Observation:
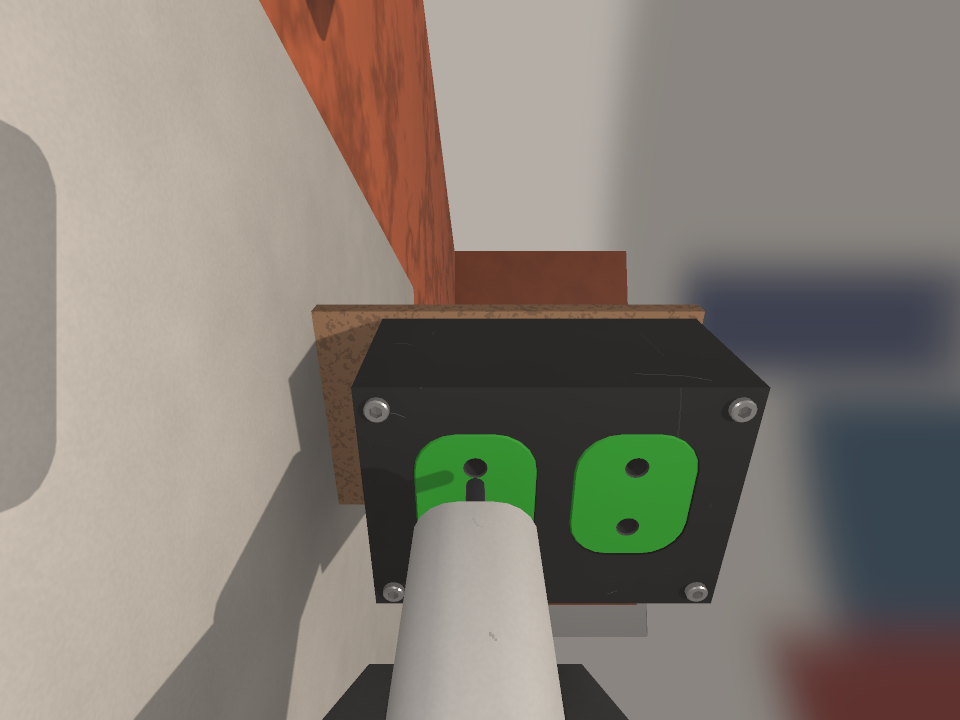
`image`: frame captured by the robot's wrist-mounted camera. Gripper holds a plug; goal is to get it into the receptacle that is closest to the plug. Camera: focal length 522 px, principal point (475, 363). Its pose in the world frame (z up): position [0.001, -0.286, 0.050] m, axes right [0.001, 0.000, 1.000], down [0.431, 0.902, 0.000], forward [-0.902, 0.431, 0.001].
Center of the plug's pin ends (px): (475, 515)
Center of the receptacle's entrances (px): (475, 498)
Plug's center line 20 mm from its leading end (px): (475, 581)
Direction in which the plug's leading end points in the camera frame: [0.00, -0.43, 0.90]
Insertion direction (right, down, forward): [0.00, -0.43, 0.90]
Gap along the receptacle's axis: 6.1 mm
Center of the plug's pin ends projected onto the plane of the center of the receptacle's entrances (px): (475, 498)
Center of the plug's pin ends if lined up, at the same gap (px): (475, 515)
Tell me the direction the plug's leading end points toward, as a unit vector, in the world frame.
[-1.00, 0.00, 0.00]
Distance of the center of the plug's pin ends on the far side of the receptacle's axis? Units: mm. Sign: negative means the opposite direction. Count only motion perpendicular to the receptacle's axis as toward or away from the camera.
0.0
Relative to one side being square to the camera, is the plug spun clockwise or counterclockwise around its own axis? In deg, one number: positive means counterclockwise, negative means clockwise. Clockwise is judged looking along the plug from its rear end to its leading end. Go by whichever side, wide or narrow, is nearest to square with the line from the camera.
0
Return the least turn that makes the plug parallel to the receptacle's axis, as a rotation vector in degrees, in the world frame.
[0, 0, 0]
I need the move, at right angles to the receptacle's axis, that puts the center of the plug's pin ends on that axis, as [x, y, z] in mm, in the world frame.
[0.0, 0.0, 0.0]
